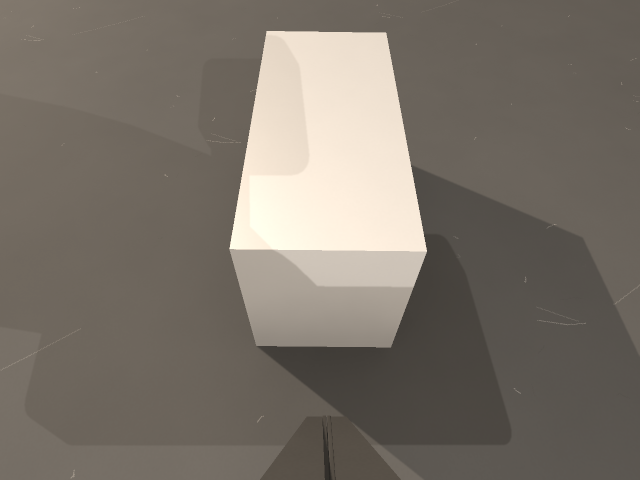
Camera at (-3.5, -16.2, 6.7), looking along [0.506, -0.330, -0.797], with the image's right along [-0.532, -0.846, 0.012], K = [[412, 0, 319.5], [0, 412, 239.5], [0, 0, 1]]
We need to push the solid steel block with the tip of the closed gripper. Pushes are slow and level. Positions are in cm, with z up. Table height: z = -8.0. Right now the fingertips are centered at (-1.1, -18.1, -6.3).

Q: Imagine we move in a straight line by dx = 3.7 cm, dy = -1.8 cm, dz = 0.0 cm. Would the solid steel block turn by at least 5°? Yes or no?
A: No

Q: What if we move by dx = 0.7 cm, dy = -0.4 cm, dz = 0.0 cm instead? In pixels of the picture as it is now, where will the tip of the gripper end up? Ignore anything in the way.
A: (324, 393)

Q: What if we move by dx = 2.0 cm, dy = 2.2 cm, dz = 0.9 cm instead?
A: (225, 394)

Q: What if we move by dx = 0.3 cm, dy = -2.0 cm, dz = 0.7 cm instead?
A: (375, 370)

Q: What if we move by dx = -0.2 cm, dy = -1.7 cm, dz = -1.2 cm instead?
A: (373, 408)

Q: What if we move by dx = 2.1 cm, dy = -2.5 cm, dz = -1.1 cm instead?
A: (351, 339)
